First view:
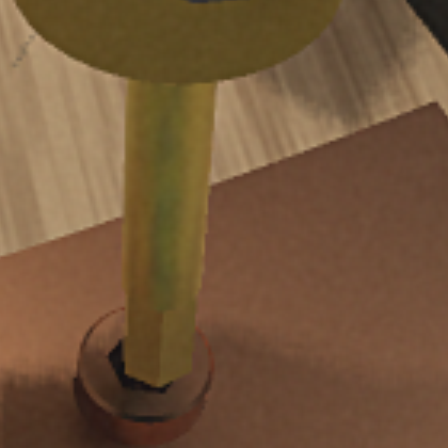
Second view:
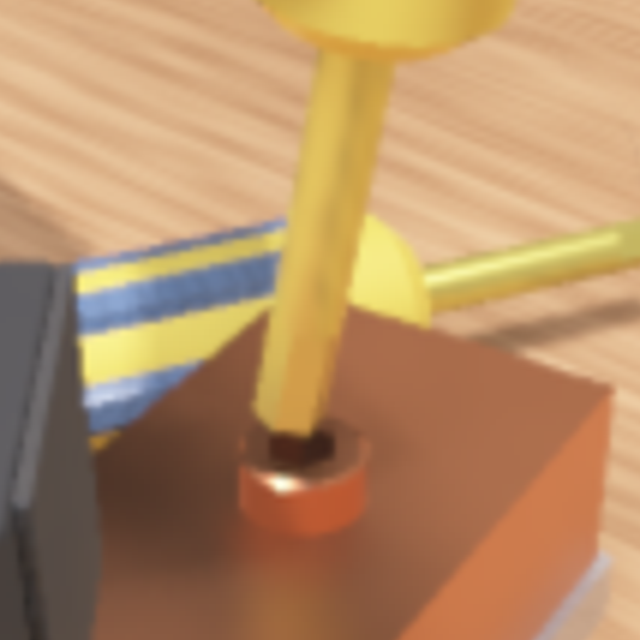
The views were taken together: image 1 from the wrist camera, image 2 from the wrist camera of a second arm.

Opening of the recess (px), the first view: (146, 360)
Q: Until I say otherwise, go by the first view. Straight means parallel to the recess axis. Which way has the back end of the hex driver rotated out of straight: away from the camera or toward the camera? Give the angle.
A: Away from the camera, 8°
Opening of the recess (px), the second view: (302, 446)
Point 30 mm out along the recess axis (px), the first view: (193, 150)
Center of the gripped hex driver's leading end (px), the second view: (289, 414)
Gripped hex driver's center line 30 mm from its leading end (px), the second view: (349, 96)
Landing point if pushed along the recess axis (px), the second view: (289, 441)
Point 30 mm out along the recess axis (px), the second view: (303, 110)
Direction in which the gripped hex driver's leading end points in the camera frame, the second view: [-0.16, 0.77, 0.62]
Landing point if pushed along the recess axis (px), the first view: (153, 374)
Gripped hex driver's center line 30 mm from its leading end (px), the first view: (171, 84)
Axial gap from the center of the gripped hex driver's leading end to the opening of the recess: 3 mm
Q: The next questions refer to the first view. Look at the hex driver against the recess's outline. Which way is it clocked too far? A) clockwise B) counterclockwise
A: A
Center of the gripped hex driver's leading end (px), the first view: (156, 360)
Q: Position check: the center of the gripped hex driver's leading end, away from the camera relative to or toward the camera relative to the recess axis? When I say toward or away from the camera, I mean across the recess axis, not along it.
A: Toward
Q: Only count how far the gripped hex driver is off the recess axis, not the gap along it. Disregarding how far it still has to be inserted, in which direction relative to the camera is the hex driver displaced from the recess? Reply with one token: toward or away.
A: toward
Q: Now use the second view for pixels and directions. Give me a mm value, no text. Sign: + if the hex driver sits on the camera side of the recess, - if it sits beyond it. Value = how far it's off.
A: -1
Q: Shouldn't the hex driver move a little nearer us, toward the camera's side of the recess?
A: Yes
